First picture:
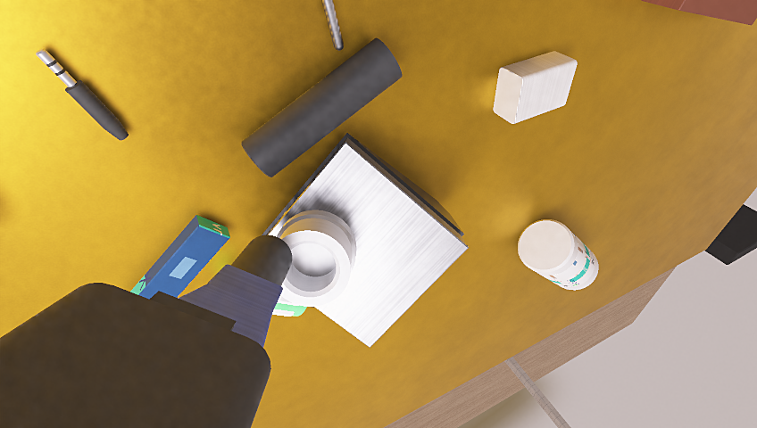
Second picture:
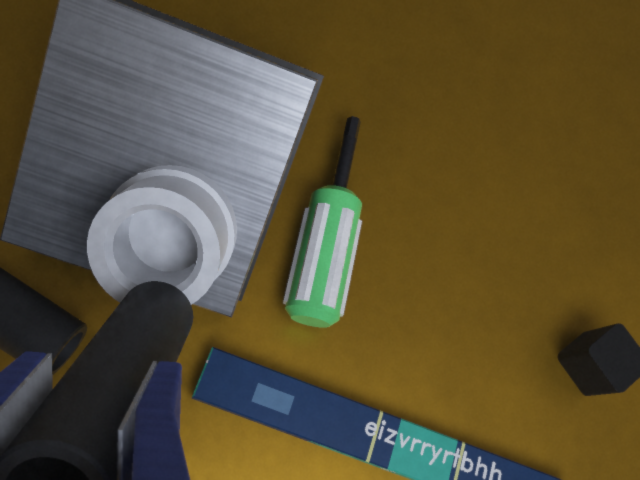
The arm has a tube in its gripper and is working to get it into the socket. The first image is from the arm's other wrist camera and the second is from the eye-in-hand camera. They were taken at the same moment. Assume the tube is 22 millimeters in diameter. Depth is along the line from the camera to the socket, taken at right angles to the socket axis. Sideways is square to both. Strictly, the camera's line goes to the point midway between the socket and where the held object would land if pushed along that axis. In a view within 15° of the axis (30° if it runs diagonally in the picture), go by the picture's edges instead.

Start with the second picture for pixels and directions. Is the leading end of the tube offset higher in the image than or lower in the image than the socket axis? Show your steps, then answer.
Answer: Tip at (157, 315), socket at (153, 252)
Gap along the axis ≈ 1.1 mm
Pushed straight in, it lands at (157, 313)
Its miss has a component of 61.4 px toward the bottom of the picture
Scale that way ≈ 3.12 px/mm
Offset = 61.4 / 3.12 = 19.7 mm
Final answer: lower
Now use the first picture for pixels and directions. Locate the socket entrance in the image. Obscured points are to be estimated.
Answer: (309, 269)
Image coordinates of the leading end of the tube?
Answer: (268, 257)
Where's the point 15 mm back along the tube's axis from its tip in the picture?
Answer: (260, 270)
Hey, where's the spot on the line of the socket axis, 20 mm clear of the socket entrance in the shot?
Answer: (302, 289)
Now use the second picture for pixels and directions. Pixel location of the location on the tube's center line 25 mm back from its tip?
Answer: (135, 352)
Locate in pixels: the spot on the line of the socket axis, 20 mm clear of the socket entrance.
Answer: (135, 274)
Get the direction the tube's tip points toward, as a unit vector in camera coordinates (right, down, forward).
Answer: [-0.02, -0.28, 0.96]
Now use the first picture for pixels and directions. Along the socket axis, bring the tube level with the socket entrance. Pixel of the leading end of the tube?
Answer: (269, 256)
